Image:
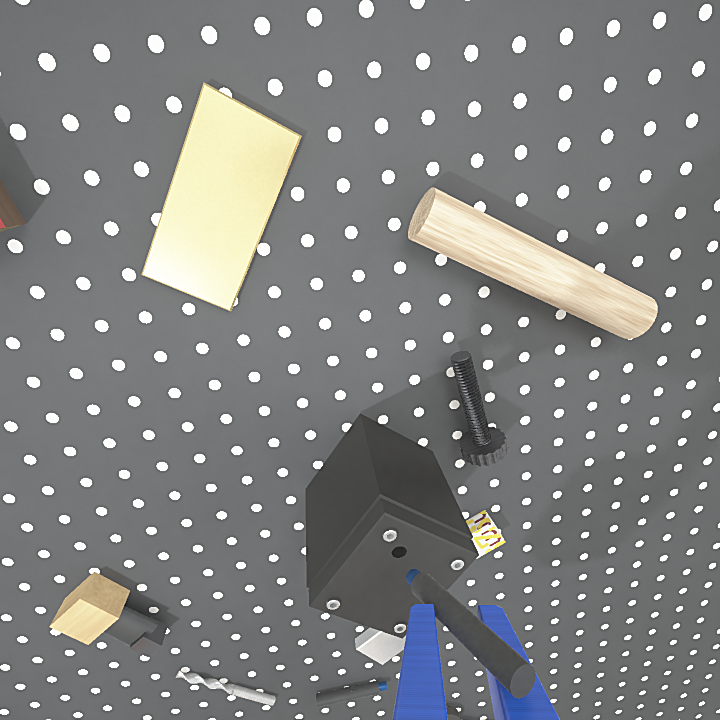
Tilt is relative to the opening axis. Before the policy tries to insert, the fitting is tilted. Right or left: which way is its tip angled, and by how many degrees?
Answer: Left, 22 degrees
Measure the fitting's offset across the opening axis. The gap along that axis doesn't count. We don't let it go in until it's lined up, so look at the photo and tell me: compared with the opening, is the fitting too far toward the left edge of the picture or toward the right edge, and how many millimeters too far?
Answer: Toward the right edge, 1.8 mm
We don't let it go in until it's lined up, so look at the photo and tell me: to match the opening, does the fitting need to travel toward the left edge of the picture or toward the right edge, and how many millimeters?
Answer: Toward the left edge, 1.8 mm
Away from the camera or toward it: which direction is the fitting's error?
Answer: Toward the camera.
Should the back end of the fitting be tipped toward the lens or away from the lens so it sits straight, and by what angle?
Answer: Away from the lens, 15°
